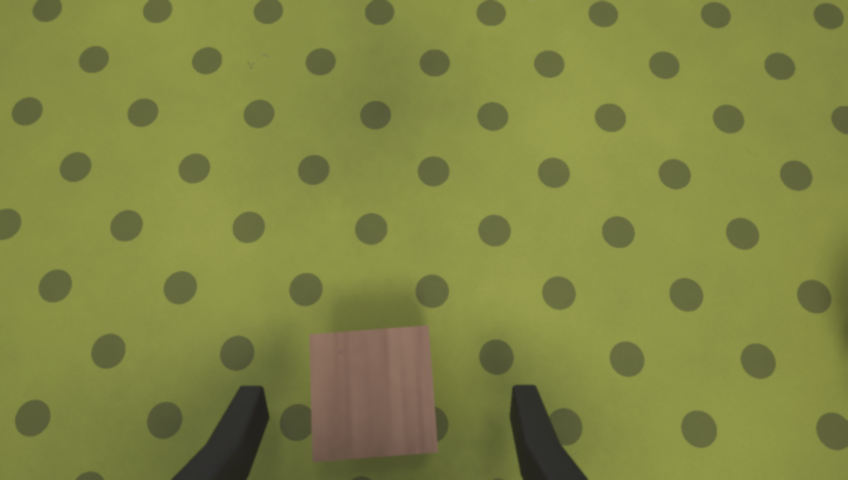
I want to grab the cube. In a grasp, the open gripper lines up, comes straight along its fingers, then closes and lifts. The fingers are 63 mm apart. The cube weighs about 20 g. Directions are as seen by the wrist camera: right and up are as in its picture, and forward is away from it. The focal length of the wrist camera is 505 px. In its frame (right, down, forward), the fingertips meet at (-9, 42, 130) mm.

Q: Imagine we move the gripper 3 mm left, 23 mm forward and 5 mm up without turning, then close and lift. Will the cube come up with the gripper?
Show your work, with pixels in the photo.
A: Open fingertips: (280, 363) and (487, 362)
Their height above the table: 12 mm
Way in: clear.
The fingers overlap it by 31 mm from their tips.
Width at the pads: 32 mm
Once gripped, the pads press on it head-on.
Weight: about 20 g
Center of mass: (377, 387)
The pads can hold that.
Answer: Yes

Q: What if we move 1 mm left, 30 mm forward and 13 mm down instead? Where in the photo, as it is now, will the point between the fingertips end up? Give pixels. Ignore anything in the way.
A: (390, 411)

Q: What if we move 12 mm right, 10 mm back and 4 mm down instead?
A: (436, 431)

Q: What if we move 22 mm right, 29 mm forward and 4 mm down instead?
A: (466, 384)

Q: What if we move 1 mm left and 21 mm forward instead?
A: (388, 380)

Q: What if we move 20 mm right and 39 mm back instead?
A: (486, 471)
